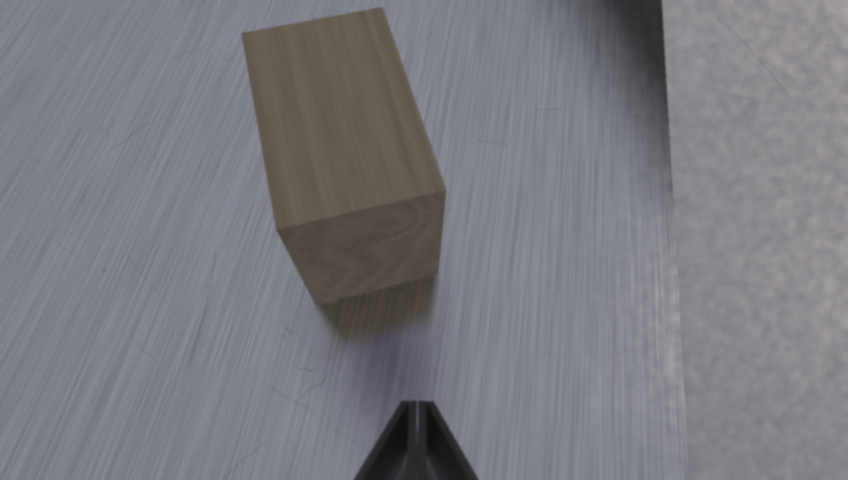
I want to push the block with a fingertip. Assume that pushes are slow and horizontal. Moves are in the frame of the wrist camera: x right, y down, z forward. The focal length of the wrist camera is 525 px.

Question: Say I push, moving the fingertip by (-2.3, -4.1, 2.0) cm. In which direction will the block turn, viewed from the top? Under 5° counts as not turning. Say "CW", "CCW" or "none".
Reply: CW

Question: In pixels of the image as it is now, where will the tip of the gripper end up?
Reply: (319, 224)

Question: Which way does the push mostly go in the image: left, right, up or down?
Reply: up

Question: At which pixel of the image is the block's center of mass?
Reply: (347, 163)
